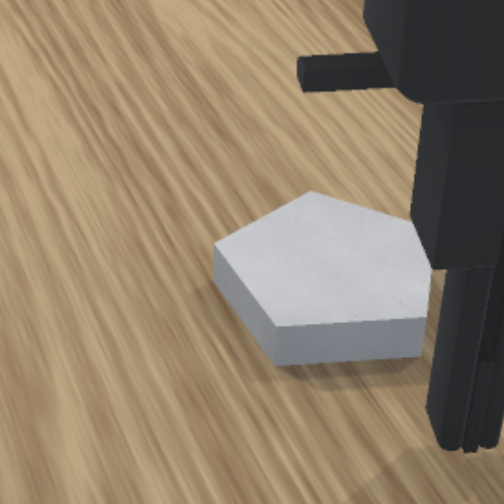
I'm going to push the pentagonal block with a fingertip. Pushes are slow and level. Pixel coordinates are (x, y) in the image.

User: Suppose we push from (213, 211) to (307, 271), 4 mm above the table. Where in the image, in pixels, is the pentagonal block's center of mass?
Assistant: (330, 277)

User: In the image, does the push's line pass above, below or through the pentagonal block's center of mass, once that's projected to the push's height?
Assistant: Through it

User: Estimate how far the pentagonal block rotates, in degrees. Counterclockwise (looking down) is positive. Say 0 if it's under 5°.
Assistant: 0
